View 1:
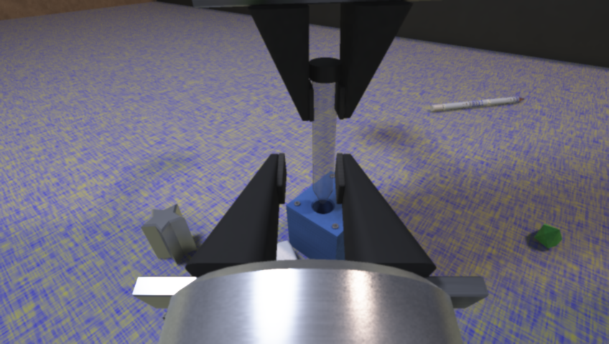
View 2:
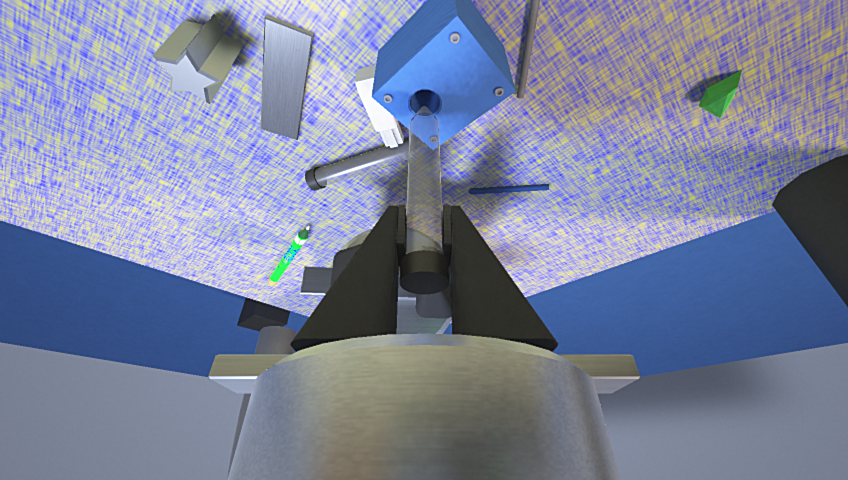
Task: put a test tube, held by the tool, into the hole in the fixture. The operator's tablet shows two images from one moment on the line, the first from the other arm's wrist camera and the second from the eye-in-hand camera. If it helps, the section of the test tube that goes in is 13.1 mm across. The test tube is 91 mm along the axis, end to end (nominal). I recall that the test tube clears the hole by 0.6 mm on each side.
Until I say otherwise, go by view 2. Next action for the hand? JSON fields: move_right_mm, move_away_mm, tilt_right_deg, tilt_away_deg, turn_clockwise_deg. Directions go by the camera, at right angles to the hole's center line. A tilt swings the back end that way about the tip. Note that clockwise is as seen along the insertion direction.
{"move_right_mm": 0.3, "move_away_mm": -0.2, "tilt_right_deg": 0, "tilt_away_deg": 0, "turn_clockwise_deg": 0}
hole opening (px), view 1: [323, 205]
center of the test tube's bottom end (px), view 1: [322, 202]
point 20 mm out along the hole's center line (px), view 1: [323, 182]
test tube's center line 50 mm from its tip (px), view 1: [323, 137]
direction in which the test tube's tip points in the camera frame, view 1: [0.01, 0.79, 0.62]
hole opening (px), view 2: [424, 104]
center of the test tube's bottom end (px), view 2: [424, 109]
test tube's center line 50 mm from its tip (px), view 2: [424, 188]
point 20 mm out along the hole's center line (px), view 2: [425, 131]
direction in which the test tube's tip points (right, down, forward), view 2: [0.00, -0.81, 0.58]
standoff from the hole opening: 3.4 mm
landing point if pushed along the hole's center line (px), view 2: [424, 104]
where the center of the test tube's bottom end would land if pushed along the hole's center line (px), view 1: [322, 205]
